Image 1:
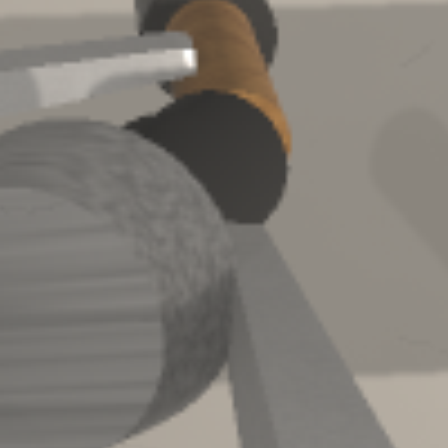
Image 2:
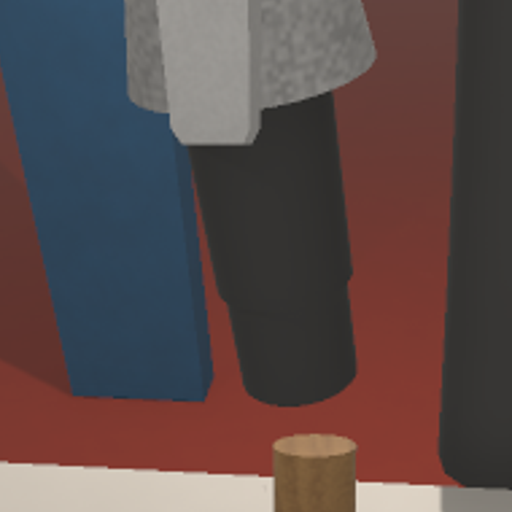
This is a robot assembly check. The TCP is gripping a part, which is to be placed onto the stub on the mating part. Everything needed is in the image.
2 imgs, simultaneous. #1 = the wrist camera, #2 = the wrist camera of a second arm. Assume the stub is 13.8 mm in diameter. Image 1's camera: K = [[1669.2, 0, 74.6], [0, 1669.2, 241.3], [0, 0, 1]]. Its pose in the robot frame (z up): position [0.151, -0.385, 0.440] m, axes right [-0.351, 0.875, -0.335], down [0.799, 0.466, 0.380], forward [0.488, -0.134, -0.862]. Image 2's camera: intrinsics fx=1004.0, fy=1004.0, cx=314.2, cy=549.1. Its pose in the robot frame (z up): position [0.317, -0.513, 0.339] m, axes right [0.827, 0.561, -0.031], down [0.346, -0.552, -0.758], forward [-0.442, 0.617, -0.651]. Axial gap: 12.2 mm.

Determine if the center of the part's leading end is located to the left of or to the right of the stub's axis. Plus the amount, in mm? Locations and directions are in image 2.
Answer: 2.3 mm left

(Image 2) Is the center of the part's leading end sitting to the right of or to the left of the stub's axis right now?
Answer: Left

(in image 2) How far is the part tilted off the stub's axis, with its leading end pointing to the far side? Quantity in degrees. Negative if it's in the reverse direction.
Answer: +20

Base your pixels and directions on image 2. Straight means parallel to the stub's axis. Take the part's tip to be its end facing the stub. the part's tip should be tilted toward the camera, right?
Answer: yes

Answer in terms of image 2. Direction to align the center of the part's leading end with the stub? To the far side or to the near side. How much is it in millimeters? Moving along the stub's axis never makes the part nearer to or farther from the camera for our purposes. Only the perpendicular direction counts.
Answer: 3.3 mm to the far side

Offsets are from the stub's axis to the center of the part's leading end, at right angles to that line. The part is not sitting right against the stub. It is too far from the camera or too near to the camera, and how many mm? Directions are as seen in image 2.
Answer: Too near to the camera, by 3.3 mm.

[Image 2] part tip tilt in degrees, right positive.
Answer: 8

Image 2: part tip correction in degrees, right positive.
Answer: -8

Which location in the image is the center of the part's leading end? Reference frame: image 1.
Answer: (214, 163)

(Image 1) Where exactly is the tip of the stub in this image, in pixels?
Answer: (237, 144)

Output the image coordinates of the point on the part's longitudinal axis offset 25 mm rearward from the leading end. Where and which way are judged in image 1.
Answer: (148, 221)

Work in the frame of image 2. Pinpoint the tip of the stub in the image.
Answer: (314, 445)

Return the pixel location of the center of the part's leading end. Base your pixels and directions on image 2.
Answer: (300, 375)

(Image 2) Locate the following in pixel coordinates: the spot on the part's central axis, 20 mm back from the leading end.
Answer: (281, 256)

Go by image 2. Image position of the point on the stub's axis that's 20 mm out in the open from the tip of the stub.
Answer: (314, 322)

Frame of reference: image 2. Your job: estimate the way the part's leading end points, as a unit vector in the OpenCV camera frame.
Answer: [0.13, 0.75, 0.65]

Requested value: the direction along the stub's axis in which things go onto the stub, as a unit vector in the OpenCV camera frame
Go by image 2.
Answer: [0.00, 0.93, 0.36]

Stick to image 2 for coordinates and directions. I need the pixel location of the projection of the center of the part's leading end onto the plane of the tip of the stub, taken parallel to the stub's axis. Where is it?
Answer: (300, 450)

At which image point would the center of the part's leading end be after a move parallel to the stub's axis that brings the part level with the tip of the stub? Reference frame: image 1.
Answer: (207, 133)

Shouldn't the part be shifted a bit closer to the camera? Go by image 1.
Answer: No

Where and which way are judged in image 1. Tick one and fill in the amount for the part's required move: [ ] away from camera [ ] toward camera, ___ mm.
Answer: Away from camera, 2.4 mm
